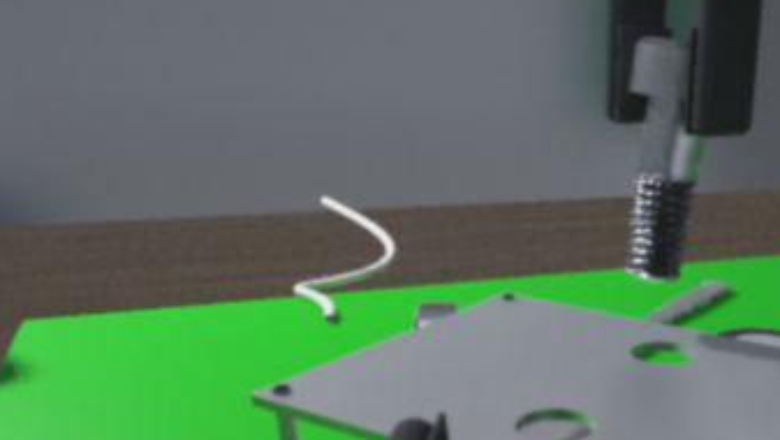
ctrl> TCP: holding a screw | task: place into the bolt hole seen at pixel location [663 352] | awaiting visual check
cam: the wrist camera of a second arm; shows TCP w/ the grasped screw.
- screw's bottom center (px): x=651, y=274
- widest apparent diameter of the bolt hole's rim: 65 px
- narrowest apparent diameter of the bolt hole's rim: 22 px
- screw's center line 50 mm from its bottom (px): x=676, y=115
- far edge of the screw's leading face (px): x=651, y=268
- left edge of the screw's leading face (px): x=624, y=270
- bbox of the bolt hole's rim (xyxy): [630, 341, 695, 364]
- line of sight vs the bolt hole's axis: 70°
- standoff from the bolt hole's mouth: 18 mm
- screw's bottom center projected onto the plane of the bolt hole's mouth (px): x=649, y=326
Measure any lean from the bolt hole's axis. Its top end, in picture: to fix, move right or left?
left
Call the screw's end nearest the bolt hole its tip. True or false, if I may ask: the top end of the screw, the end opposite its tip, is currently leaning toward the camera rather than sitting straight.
False
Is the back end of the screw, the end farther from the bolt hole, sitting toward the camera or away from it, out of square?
Away from it
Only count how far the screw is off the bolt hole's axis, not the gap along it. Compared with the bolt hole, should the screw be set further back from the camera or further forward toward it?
Further forward
